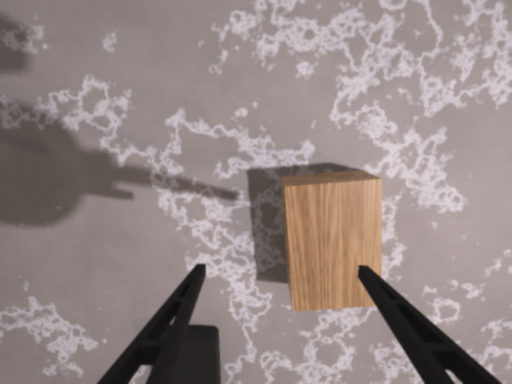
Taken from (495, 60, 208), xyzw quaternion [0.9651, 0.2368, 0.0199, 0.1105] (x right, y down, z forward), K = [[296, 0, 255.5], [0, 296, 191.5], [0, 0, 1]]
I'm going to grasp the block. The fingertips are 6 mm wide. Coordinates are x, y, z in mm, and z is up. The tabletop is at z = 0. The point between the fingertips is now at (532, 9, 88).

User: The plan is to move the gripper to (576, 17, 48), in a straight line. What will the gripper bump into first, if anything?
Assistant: Nothing
